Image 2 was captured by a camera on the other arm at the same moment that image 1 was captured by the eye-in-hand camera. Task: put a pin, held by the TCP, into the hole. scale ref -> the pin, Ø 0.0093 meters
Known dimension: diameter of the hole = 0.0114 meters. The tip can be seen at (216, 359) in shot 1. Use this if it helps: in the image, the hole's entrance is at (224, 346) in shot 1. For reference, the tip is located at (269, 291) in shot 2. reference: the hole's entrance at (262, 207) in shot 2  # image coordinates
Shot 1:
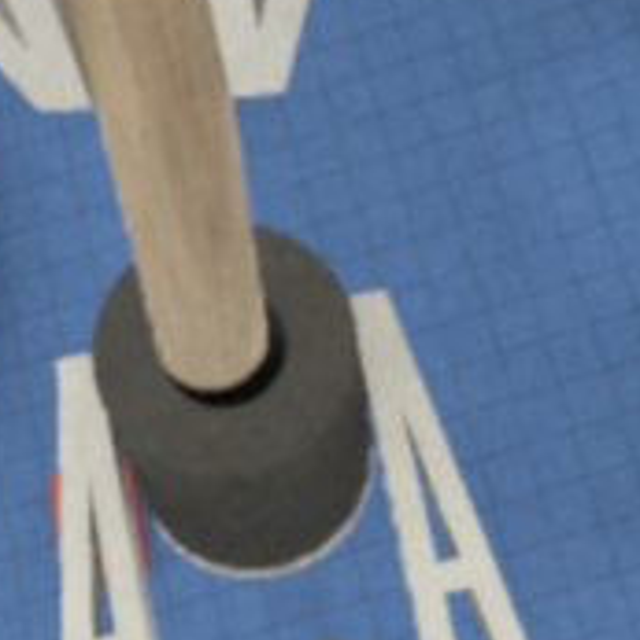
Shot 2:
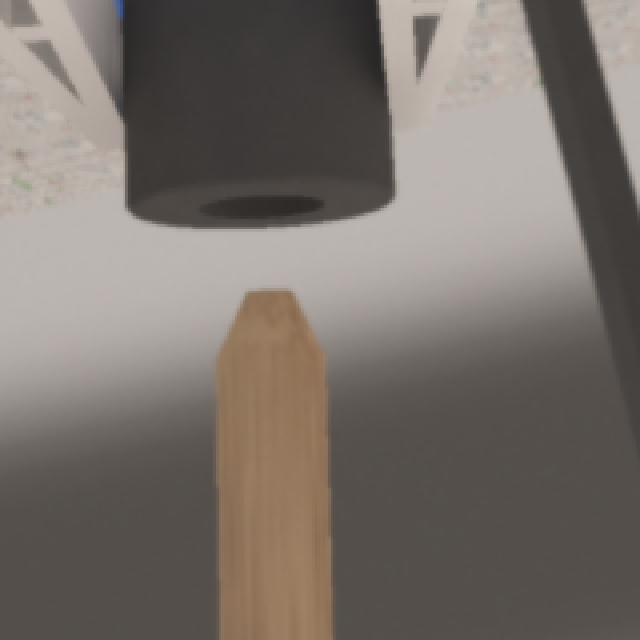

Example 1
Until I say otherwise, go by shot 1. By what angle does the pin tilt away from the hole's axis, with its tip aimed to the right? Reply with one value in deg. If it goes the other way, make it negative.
-2
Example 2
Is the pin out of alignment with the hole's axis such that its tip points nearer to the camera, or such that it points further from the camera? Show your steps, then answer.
If it were straight, the pin would be seen about 18° from end-on
It's seen about 21° from end-on
Its rear end leans 21 - 18 = 3° further from the camera, so its tip points nearer to the camera
Final answer: nearer
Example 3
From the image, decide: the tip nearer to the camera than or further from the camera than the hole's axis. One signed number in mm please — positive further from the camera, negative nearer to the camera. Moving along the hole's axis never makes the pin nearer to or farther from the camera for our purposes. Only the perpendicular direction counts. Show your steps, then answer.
Shot 1: tip at (216, 359), hole at (224, 346)
Shot 2: tip at (269, 291), hole at (262, 207)
Let g be the gap along the axis, d the offset away from shot 1's camera, and s the offset to the right in shot 1
s ≈ -0.9 mm
In shot 1 it looks -0.8 mm out along the axis: 0.32 g + 0.95 d + 0.01 s = -0.8
In shot 2 it looks 7.2 mm out along the axis: 0.98 g + 0.17 d + 0.03 s = 7.2
Solving: g = 8.0 mm, d = -3.5 mm
Final answer: -3.5
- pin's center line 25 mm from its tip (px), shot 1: (193, 244)
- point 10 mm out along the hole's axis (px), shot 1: (214, 310)
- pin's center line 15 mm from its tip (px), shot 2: (273, 470)
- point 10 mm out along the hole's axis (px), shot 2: (266, 320)
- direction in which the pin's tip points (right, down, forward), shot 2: [-0.03, -0.98, 0.21]
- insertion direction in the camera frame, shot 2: [-0.06, -0.97, 0.26]
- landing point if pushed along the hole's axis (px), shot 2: (265, 199)
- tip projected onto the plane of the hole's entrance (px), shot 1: (224, 386)
